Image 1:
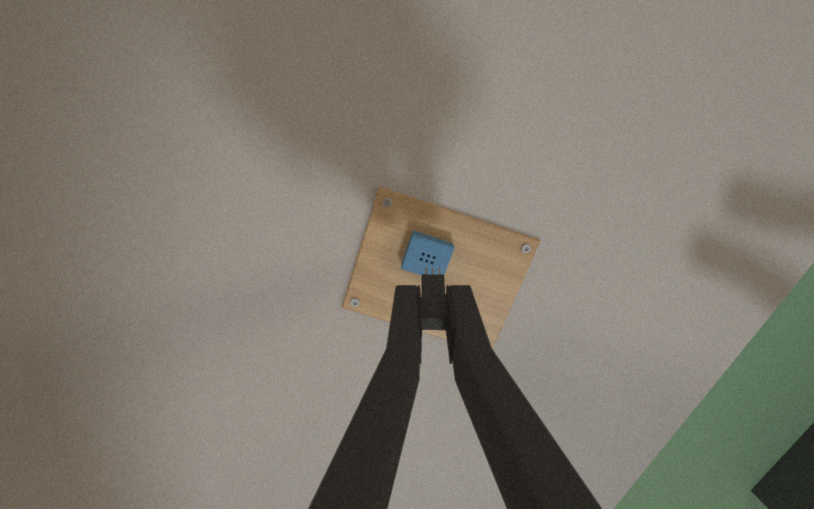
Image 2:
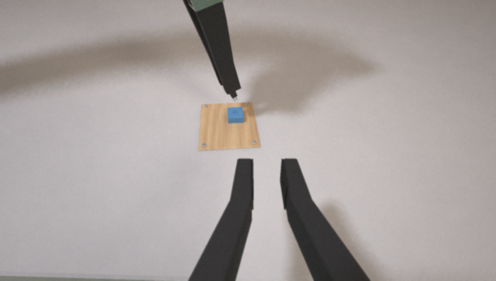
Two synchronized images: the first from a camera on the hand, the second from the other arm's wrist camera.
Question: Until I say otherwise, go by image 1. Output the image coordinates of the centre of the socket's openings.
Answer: [427, 258]

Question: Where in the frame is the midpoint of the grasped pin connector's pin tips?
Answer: [432, 271]

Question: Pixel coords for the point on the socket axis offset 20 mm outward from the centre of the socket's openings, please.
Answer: [430, 273]

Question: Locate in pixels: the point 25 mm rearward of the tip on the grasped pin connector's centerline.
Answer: [433, 314]

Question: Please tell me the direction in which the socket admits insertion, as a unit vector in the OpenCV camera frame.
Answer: [0.00, -0.29, 0.96]

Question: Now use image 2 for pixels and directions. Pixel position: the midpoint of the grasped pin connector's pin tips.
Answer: [235, 99]

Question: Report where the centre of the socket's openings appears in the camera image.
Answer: [235, 112]

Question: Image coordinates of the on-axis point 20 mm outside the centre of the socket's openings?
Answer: [234, 96]

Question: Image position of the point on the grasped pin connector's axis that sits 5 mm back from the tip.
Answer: [233, 96]

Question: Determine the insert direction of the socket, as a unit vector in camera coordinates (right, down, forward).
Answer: [-0.02, 0.73, 0.68]

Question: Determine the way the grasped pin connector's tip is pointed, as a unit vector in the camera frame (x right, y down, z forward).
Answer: [0.28, 0.65, 0.71]

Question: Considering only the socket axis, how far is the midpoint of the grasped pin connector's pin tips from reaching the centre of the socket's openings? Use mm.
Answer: 17.0 mm

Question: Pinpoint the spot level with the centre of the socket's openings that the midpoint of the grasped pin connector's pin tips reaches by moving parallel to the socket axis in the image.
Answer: [235, 112]

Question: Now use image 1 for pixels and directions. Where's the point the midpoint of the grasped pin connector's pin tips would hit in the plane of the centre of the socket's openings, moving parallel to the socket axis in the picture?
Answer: [430, 258]

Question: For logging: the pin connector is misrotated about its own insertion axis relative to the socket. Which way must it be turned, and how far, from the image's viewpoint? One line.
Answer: clockwise 18 degrees

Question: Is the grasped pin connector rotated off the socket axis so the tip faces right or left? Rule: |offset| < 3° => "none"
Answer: Right

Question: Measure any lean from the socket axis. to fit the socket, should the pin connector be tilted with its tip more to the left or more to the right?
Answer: left

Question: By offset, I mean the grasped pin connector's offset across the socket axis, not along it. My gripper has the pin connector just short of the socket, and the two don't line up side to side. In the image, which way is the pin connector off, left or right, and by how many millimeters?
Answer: Right, 1.2 mm

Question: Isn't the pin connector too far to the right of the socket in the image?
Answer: Yes

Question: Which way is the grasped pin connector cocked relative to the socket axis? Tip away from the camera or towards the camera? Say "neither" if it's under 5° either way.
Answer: Towards

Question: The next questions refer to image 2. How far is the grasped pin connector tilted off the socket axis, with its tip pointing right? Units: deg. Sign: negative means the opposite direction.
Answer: 17

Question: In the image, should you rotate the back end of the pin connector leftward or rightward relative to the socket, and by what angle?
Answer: Rightward, 17°

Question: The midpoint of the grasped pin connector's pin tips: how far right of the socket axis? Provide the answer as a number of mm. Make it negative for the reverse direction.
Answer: 0.4
